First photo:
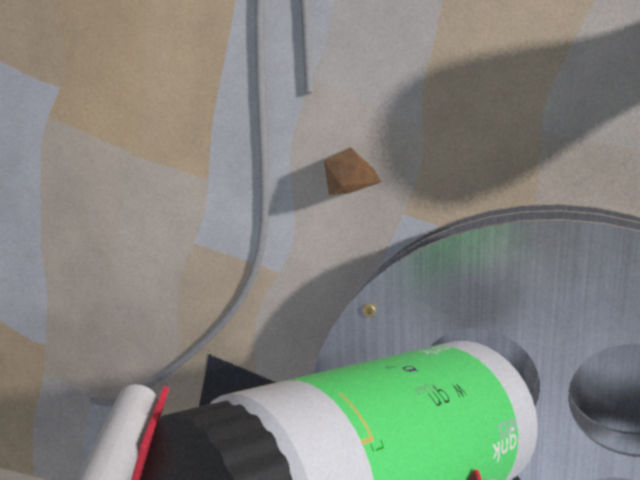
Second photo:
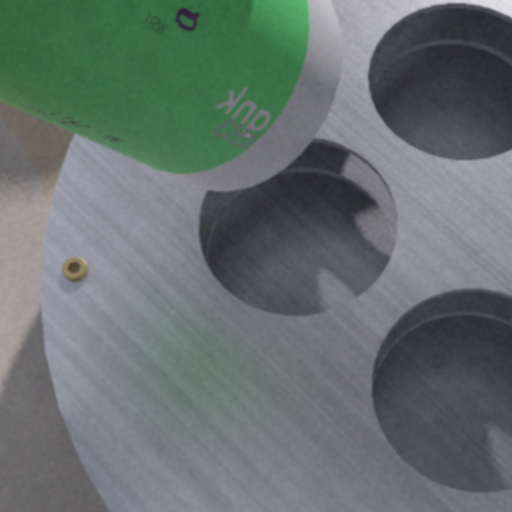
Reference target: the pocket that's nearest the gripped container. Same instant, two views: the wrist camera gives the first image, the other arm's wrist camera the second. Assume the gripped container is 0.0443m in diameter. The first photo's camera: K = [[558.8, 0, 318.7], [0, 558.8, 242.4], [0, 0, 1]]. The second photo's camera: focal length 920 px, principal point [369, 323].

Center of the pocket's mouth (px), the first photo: [477, 381]
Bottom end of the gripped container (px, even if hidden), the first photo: [472, 409]
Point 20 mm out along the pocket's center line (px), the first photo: [473, 409]
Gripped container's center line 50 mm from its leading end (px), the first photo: [368, 452]
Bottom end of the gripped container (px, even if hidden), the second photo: [244, 80]
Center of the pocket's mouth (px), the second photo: [298, 222]
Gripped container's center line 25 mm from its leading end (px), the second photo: [158, 23]
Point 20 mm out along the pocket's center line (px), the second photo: [293, 179]
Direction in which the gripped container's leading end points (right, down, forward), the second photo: [0.45, 0.14, 0.88]
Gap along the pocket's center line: 41 mm
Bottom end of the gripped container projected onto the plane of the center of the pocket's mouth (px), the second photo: [263, 185]
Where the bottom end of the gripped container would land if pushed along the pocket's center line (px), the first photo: [481, 353]
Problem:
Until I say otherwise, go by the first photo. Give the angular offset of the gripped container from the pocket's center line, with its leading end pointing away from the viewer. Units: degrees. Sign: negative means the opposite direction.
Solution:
10
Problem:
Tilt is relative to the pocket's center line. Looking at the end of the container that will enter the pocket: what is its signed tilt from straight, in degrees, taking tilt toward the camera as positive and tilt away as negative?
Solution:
-10°
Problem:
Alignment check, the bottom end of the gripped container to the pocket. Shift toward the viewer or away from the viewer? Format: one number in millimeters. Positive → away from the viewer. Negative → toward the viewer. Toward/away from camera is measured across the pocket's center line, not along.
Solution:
13
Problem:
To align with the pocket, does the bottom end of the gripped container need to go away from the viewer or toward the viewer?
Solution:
Away
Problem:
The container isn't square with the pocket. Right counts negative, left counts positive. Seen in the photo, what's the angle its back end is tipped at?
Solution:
28°
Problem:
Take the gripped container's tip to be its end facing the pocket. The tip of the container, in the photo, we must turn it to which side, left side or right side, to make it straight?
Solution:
left
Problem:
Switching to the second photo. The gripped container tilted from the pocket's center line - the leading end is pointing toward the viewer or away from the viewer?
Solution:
Away
